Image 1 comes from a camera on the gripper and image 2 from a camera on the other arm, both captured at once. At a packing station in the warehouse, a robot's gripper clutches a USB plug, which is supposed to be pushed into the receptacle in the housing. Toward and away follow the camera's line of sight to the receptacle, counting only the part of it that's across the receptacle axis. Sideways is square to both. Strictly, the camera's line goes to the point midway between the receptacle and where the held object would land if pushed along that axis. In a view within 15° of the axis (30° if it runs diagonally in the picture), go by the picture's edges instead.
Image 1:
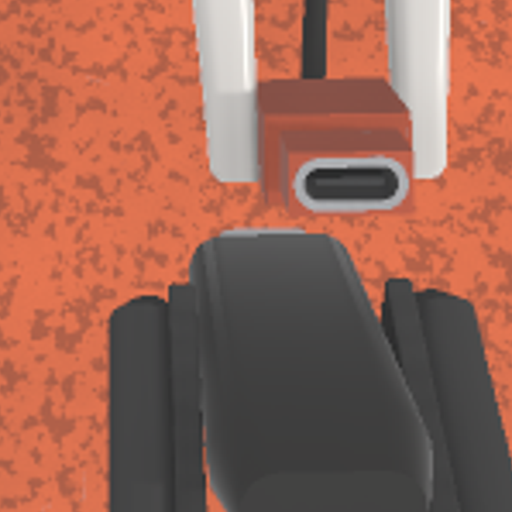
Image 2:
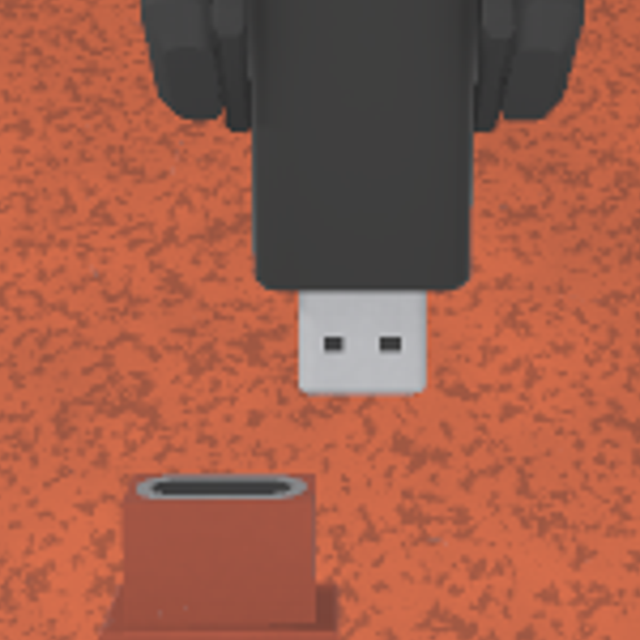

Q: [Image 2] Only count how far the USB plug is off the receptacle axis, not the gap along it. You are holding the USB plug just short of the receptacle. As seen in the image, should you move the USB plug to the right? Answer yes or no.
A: No
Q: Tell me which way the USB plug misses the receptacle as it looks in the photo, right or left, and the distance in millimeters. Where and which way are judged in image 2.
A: Right, 9.1 millimeters
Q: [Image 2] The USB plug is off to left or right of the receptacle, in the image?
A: Right
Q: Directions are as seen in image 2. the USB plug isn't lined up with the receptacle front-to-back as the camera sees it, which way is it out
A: back, away from the camera
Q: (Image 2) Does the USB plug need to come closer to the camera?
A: Yes.
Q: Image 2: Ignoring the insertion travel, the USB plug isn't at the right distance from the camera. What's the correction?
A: Bring it closer to the camera.
